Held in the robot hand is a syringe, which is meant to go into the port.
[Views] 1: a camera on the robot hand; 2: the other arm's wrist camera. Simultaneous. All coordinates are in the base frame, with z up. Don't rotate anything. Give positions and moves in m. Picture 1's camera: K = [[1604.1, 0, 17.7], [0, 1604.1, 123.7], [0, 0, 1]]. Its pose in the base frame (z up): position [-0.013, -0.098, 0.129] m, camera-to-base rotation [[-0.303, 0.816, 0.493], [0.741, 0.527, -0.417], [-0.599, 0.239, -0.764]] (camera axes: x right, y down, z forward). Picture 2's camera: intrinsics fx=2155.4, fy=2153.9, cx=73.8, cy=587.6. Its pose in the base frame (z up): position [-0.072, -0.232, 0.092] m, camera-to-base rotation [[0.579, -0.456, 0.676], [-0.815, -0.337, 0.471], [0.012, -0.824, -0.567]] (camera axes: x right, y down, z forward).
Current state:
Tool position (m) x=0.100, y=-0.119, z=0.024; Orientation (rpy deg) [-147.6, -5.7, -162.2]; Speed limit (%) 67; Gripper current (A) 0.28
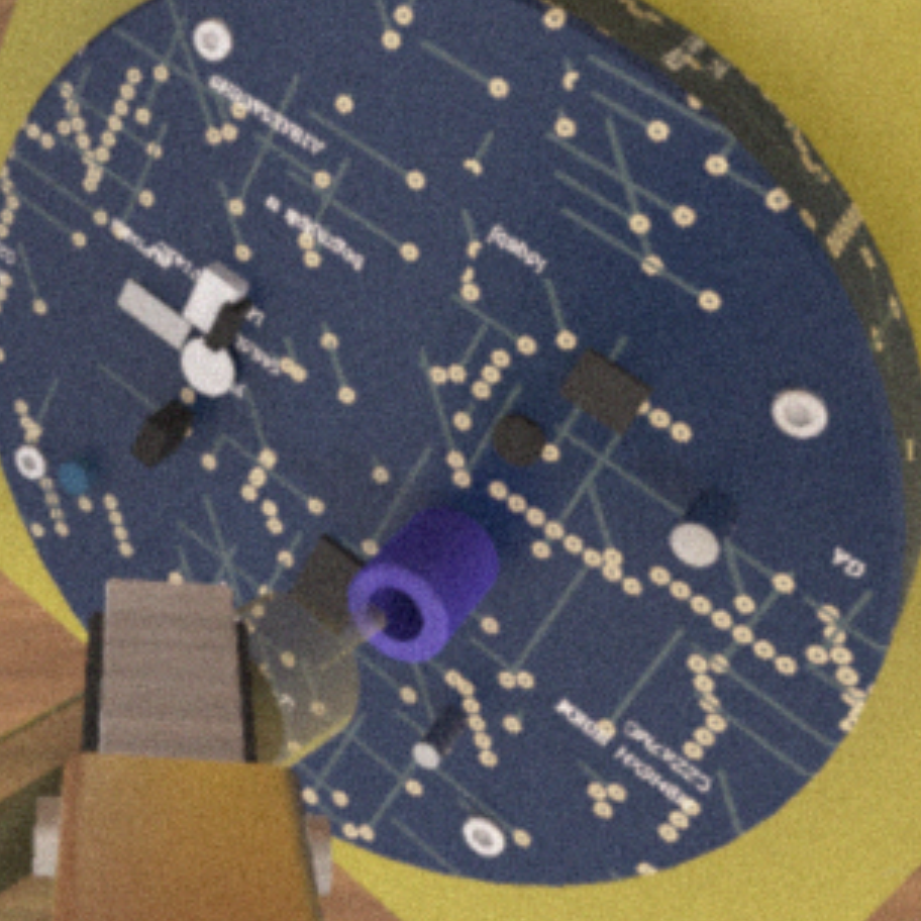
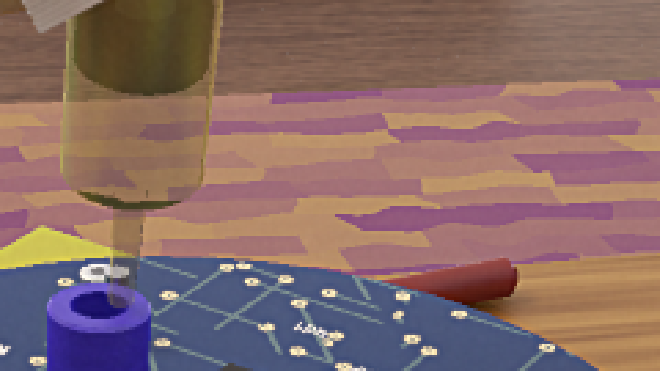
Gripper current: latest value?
0.28 A
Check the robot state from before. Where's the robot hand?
x=0.100, y=-0.119, z=0.024
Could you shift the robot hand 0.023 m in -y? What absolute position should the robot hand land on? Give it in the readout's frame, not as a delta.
x=0.100, y=-0.142, z=0.024
